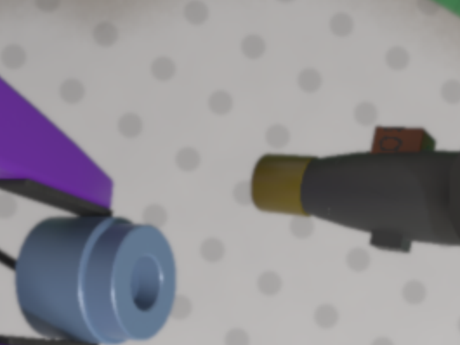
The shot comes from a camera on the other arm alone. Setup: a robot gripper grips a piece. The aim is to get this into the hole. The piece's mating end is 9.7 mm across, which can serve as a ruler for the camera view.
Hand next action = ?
Swing the piece's back end 6° up in the image and 3° away from the camera, pivoting on its tip. Shift the piece 19 mm down in the image and 11 mm away from the camera. Then push it straight in.
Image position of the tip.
(264, 182)
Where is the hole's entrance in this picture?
(147, 283)
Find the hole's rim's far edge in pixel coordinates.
(161, 282)
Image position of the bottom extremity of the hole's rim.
(146, 310)
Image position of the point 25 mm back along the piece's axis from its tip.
(413, 195)
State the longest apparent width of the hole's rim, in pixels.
55 px
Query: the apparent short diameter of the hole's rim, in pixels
30 px
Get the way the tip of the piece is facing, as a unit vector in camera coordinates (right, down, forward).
[-0.81, -0.19, 0.56]
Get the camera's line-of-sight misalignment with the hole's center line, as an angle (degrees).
57°
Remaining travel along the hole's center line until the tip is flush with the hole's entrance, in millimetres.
30 mm
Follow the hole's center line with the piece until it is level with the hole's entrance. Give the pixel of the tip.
(116, 185)
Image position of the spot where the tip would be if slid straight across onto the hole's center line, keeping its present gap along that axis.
(286, 291)
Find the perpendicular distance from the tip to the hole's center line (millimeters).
22 mm
